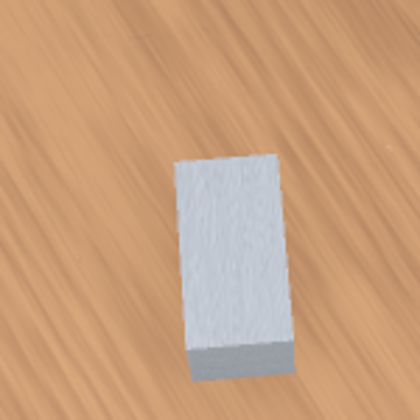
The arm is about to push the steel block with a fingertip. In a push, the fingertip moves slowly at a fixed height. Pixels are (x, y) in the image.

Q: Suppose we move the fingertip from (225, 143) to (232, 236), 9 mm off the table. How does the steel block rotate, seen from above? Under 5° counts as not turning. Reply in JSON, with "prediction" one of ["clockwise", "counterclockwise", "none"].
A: {"prediction": "none"}
